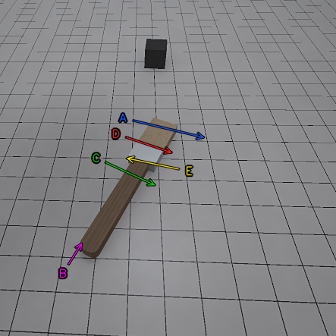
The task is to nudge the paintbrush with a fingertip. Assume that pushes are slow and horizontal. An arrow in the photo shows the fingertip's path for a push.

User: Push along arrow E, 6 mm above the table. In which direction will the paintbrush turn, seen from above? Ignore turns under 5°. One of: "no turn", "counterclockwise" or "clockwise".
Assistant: counterclockwise
